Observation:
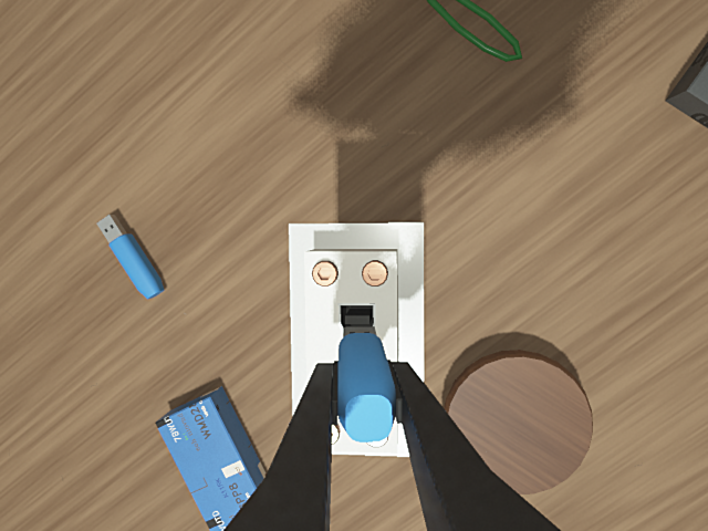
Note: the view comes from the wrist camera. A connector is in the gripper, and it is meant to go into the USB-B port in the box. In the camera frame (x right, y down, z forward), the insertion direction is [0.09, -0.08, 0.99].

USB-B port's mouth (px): [357, 320]
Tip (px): [358, 340]
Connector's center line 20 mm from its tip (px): [362, 367]
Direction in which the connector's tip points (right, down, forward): [-0.04, -0.14, 0.99]

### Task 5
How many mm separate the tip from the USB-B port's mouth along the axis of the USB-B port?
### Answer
Hard to tell from nearly end-on: about 0 to 10 mm. A look from the side would help.
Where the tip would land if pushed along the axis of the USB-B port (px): [359, 338]
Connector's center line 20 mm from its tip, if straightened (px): [349, 362]

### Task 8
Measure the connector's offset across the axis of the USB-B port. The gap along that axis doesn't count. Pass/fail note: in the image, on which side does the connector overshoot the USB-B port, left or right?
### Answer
Right

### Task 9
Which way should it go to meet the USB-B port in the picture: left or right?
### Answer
Left

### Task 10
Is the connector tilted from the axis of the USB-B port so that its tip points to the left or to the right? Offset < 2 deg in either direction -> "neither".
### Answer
Left

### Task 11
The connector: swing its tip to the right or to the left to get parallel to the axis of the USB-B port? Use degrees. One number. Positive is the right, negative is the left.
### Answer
8

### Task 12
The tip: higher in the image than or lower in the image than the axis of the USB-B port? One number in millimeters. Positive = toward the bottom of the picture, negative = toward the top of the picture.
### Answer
4.8

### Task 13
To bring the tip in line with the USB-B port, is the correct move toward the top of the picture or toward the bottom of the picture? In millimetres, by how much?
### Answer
4.8 mm up

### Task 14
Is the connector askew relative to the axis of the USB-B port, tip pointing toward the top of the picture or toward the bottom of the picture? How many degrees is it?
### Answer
4 deg up

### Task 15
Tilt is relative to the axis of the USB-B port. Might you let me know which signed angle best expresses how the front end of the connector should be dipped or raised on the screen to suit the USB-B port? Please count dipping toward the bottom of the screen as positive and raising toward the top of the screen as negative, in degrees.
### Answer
+4°
